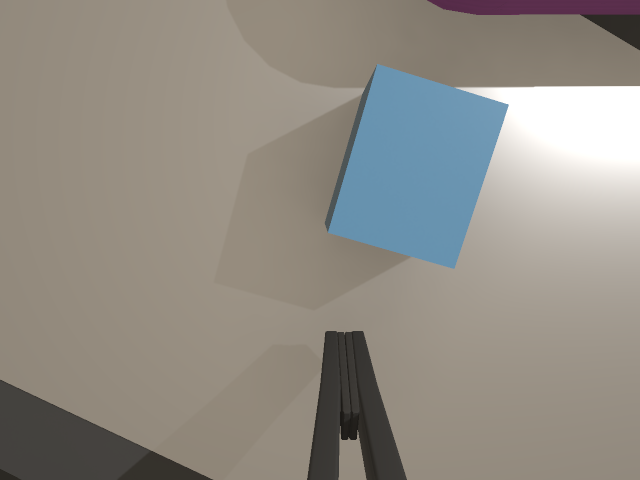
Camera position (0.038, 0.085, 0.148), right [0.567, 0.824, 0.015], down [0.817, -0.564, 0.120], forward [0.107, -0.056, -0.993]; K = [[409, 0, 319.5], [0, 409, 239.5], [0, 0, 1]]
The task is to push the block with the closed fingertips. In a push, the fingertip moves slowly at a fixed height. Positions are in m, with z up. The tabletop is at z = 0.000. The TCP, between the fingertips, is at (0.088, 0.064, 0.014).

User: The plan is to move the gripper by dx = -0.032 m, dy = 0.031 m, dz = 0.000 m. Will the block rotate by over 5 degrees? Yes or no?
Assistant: Yes

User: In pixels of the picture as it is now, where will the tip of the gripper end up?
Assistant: (365, 216)

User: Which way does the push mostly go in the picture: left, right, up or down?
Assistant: up

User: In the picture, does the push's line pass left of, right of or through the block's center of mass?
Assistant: Left of it
